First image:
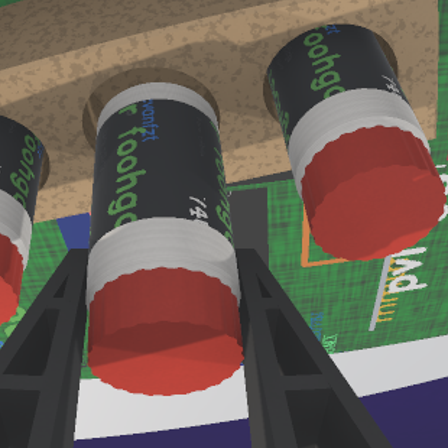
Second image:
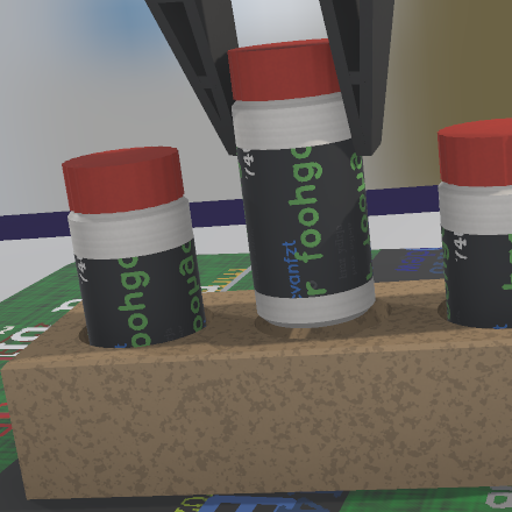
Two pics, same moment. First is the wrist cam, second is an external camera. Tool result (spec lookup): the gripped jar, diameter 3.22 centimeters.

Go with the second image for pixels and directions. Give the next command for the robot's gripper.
It's lined up and straight, so push it straight in.
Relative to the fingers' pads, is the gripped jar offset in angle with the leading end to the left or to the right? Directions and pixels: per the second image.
Right
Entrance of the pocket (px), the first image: (151, 123)
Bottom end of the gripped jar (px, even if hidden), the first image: (157, 126)
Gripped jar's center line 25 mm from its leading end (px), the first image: (159, 193)
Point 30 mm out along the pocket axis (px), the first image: (153, 205)
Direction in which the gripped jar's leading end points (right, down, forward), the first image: [-0.03, -0.69, 0.72]
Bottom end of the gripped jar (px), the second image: (317, 311)
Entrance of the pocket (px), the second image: (323, 315)
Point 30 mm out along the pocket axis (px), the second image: (311, 207)
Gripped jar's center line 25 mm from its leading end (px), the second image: (307, 221)
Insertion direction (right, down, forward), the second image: [0.10, 0.95, 0.28]
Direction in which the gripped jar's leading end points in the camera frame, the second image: [0.10, 0.95, 0.28]
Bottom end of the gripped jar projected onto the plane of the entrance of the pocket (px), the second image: (317, 315)
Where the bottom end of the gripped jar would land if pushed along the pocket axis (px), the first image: (157, 123)
